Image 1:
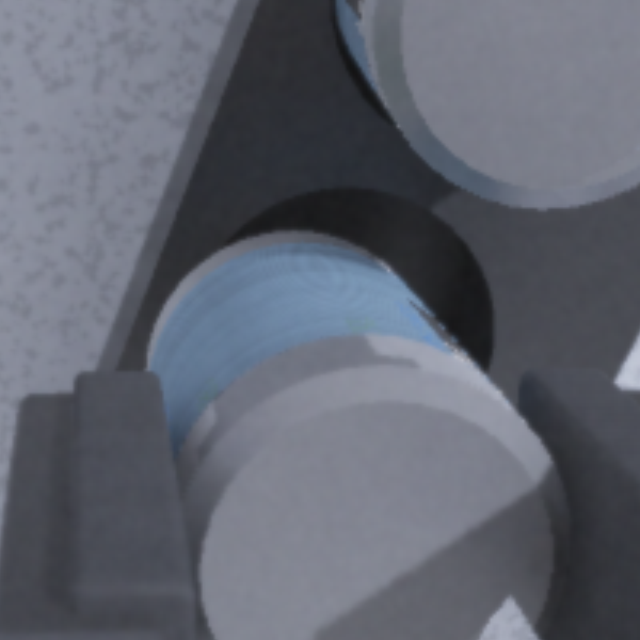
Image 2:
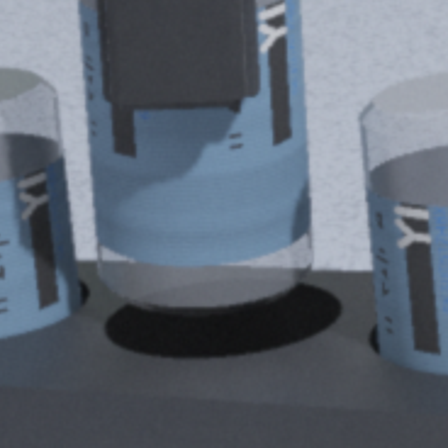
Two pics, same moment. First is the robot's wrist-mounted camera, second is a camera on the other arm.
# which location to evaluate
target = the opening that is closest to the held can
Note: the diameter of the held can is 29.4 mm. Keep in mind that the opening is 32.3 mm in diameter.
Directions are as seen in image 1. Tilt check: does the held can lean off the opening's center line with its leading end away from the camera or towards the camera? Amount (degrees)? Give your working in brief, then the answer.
If it were straight, the held can would be seen about 19° from end-on
It's seen about 18° from end-on
Its back end leans 19 - 18 = 1° towards the camera, so its leading end points away from the camera
Answer: away, 1°
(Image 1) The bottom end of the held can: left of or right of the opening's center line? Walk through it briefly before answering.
Leading end at [286, 367], opening at [341, 338]
Gap along the axis ≈ 3.8 mm
Pushed straight in, it lands at [284, 355]
Its miss has a component of 59.1 px left
Scale that way ≈ 9.46 px/mm
Offset = 59.1 / 9.46 = 6.2 mm
Answer: left
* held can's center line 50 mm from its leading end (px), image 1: [372, 561]
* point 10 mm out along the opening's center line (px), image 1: [349, 368]
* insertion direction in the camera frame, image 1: [0.03, -0.37, 0.93]
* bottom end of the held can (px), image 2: [206, 277]
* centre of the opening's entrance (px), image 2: [222, 316]
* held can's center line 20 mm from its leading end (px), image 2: [197, 138]
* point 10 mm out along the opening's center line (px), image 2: [215, 245]
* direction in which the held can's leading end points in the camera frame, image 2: [0.07, 0.97, 0.24]
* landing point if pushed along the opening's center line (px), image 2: [209, 303]
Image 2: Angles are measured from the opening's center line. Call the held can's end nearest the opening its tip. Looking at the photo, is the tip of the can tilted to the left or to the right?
To the left.
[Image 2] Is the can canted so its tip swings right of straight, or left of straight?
Left
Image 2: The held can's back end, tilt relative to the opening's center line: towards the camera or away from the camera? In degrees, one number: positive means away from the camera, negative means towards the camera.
-5
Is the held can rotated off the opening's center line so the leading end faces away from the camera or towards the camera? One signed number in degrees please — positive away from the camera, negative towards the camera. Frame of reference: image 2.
5
